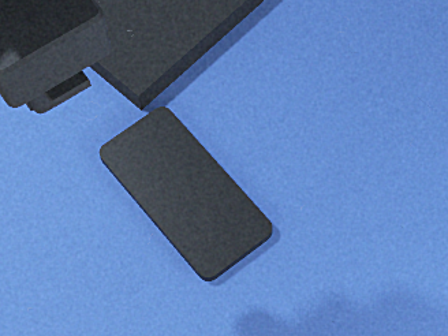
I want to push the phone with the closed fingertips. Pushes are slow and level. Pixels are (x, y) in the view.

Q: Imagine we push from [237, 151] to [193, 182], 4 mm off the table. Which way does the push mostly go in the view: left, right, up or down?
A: left

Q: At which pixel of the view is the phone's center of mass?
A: [184, 191]

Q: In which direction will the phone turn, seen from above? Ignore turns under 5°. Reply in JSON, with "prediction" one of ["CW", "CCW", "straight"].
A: {"prediction": "straight"}
